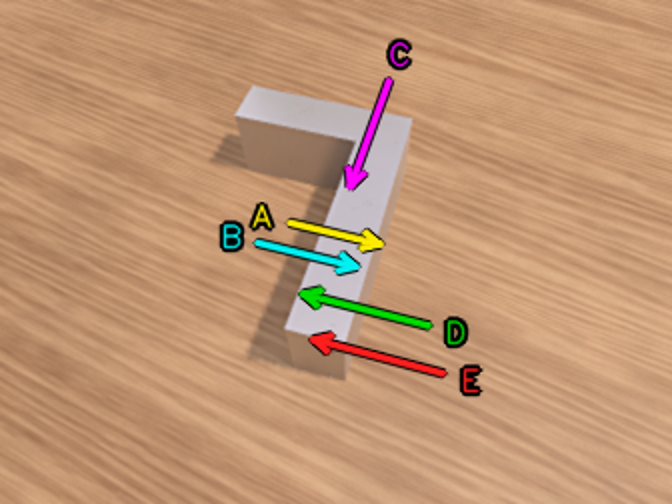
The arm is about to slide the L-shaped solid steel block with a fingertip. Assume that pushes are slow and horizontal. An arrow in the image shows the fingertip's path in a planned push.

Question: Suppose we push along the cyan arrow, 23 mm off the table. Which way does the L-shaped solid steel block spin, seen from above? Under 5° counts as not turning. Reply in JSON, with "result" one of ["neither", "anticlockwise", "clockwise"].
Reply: {"result": "anticlockwise"}
